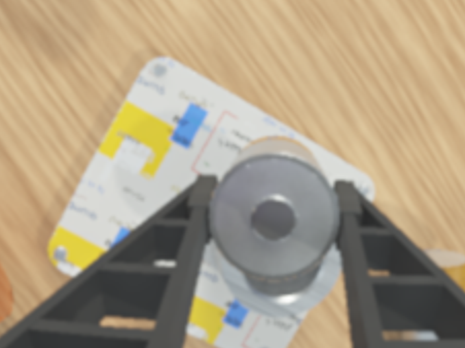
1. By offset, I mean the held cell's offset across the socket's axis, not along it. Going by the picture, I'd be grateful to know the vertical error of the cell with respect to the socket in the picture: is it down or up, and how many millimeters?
Up, 28.3 mm

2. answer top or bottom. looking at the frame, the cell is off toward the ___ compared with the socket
top

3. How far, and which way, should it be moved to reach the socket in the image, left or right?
7.8 mm right

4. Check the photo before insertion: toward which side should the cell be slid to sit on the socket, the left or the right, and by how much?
The right, 7.8 mm

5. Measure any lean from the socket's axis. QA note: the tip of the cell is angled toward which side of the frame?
Right
